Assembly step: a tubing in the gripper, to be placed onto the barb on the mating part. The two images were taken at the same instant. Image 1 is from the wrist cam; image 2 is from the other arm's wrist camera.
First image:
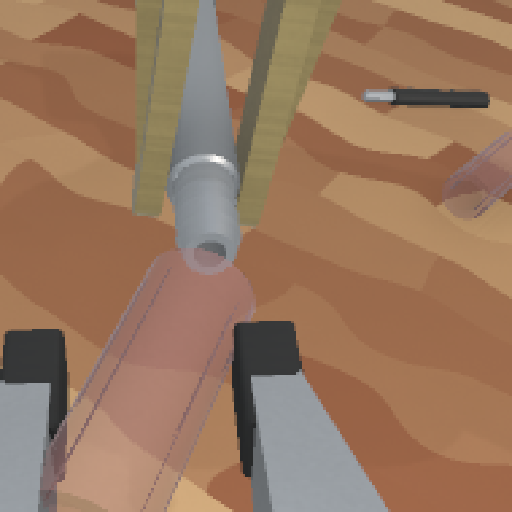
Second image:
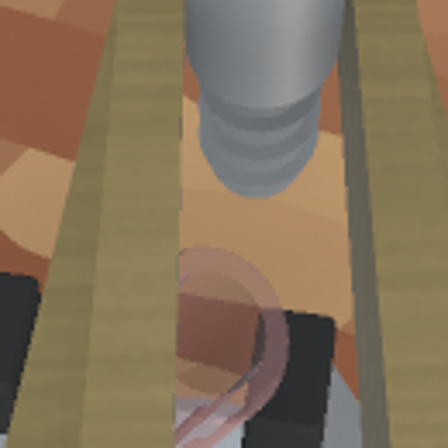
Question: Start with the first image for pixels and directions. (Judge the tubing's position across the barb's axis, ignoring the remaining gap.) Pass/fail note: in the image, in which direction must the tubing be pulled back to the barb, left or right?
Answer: Right

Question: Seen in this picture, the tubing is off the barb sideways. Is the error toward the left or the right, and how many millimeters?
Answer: Toward the left, 1.5 mm

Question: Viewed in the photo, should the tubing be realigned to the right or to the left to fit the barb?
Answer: Right

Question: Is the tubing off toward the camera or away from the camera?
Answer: toward the camera

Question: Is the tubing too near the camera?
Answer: Yes

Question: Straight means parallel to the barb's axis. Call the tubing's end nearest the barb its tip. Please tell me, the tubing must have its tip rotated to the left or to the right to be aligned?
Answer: To the left.

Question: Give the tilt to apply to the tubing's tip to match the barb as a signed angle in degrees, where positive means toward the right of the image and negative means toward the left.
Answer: -21°
